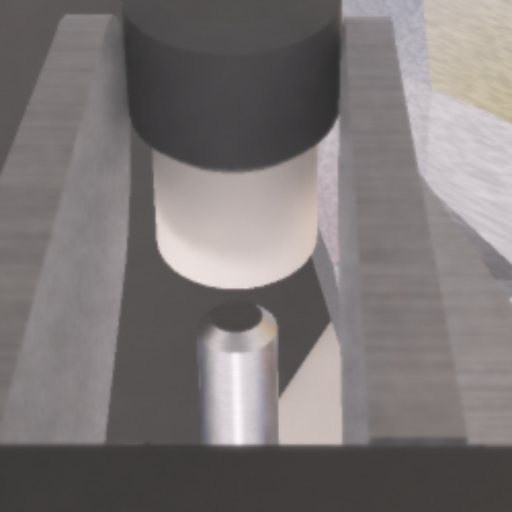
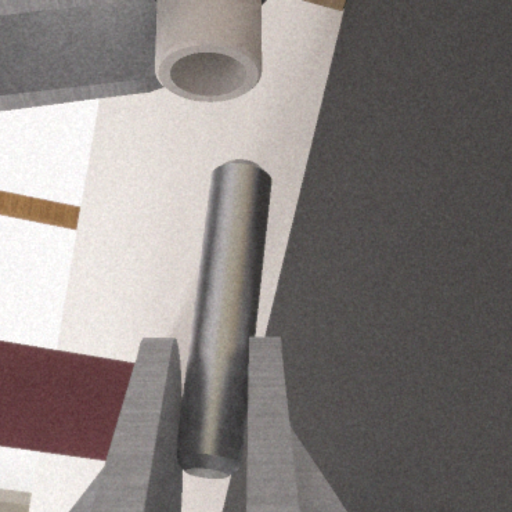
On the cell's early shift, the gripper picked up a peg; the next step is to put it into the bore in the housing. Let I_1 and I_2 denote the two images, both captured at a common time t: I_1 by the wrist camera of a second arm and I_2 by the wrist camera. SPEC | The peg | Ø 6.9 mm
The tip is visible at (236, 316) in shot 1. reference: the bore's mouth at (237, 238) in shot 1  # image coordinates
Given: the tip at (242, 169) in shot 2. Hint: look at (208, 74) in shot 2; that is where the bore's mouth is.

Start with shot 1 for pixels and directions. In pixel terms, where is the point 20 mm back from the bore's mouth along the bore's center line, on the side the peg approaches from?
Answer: (240, 416)

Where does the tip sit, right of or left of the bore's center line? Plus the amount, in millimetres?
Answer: 0 mm

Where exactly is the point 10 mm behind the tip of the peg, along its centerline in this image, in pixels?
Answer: (239, 407)

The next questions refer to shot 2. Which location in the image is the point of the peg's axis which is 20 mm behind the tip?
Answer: (223, 334)

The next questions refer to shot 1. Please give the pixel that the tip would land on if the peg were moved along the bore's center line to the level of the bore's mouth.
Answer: (234, 205)

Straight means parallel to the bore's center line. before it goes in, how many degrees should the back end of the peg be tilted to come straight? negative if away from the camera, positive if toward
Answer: -5.9°

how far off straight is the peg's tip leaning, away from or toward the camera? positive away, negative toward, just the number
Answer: +5.9°

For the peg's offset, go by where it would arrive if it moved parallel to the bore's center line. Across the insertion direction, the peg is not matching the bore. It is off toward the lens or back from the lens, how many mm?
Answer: Back from the lens, 4 mm.

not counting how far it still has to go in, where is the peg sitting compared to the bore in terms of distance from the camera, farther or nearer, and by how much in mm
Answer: farther, 4 mm

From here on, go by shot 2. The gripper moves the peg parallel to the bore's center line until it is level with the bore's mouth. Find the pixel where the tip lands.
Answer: (242, 76)

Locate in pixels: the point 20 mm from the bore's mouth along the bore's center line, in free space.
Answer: (206, 231)
